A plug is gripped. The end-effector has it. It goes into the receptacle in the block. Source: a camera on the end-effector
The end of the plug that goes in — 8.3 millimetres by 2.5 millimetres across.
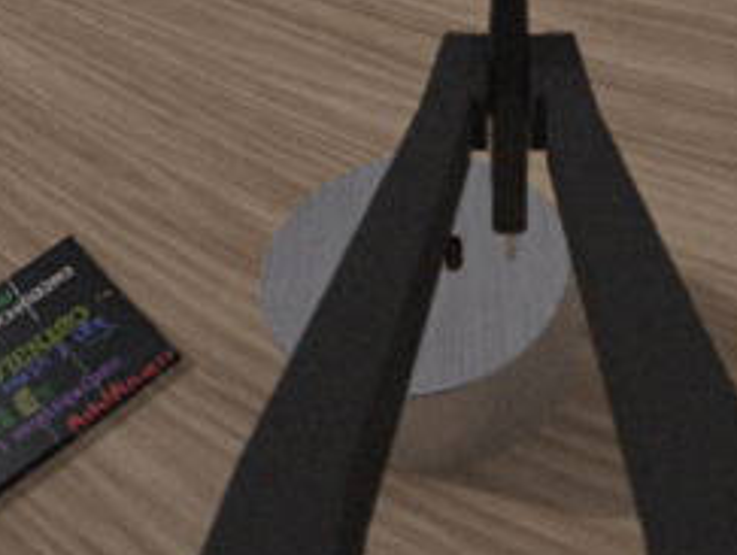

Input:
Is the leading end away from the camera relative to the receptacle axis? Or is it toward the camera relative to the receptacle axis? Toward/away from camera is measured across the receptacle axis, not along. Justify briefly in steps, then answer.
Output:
Leading end at (509, 244), receptacle at (453, 253)
Gap along the axis ≈ 20.3 mm
Pushed straight in, it lands at (521, 313)
Its miss has a component of 72.7 px toward the camera
Scale that way ≈ 4.22 px/mm
Offset = 72.7 / 4.22 = 17.2 mm
=> Toward

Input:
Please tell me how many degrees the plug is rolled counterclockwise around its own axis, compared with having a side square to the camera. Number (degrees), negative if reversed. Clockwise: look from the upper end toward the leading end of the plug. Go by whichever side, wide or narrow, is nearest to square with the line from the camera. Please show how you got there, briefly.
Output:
Across its leading end, its midline runs from (502, 244) to (517, 244)
Square to the camera, that would run from (502, 244) to (517, 244)
So it's rolled about 0°
=> 0

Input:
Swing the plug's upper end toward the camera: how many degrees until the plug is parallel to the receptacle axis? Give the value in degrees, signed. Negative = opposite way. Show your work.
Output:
Leading end at (509, 244)
30 mm back along its center line: (509, 93)
If it were straight, that would be at (488, 114)
The difference has a component of 18.7 px away from the camera
At about 4.64 px/mm, that's 18.7 / 4.64 = 4.0 mm
Its upper end leans asin(4.0 / 30) = 8° that way, so its leading end points toward the camera
=> 8

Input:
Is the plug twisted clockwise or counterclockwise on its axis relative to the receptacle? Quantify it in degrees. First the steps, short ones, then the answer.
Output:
Across its leading end, its midline runs from (502, 244) to (517, 244)
Matched to the receptacle, that would run from (502, 245) to (517, 244)
So it's rolled about 2° clockwise
=> 2 degrees clockwise

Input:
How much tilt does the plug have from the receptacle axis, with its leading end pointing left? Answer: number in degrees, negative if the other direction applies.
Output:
7

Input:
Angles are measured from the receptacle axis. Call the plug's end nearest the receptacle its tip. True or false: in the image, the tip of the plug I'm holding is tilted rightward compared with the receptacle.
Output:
False
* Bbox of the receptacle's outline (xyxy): [445, 235, 461, 271]
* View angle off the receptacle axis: 39 degrees
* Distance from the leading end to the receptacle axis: 19.9 mm
